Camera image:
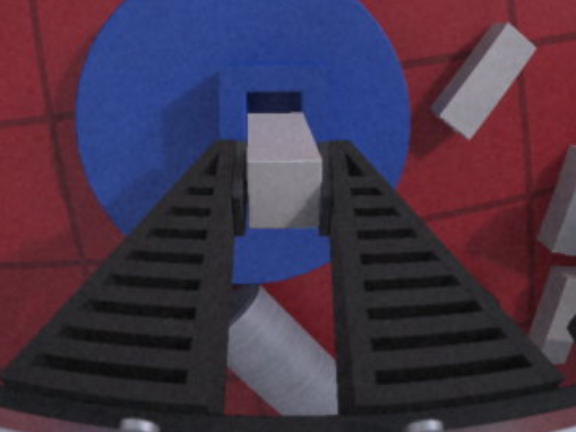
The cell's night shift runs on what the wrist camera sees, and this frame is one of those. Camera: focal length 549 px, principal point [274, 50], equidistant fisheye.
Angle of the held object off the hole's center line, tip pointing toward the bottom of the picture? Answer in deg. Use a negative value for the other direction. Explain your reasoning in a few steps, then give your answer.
Tip at [275, 139]
30 mm back along its center line: [281, 178]
If it were straight, that would be at [273, 167]
The difference has a component of 11.4 px toward the bottom of the picture
At about 4.68 px/mm, that's 11.4 / 4.68 = 2.4 mm
Its rear end leans asin(2.4 / 30) = 5° that way, so its tip points toward the top of the picture
=> -5
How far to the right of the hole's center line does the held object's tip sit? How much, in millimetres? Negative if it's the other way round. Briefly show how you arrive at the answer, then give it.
Tip at [275, 139], hole at [273, 119]
Gap along the axis ≈ 11.8 mm
Pushed straight in, it lands at [275, 131]
Its miss has a component of 2.6 px to the right
Scale that way ≈ 3.59 px/mm
Offset = 2.6 / 3.59 = 0.7 mm
=> 0.7
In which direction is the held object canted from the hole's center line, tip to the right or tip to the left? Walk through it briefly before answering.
Tip at [275, 139]
30 mm back along its center line: [281, 178]
If it were straight, that would be at [273, 167]
The difference has a component of 8.4 px to the right
At about 4.88 px/mm, that's 8.4 / 4.88 = 1.7 mm
Its rear end leans asin(1.7 / 30) = 3° that way, so its tip points to the left
=> left
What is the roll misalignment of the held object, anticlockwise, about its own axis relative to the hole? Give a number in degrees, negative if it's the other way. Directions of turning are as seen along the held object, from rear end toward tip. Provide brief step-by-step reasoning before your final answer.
Across its tip, its midline runs from [248, 139] to [302, 138]
Matched to the hole, that would run from [248, 139] to [302, 138]
So it's rolled about 0°
=> 0
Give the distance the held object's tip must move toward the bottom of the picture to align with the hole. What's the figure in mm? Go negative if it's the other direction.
-3.2
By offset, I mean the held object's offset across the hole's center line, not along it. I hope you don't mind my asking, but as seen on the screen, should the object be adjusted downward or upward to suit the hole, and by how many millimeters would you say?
Upward, 3.2 mm
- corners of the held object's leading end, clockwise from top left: [248, 113], [302, 112], [302, 164], [248, 165]
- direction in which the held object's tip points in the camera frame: [-0.04, -0.12, 0.99]
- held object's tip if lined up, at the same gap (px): [272, 126]
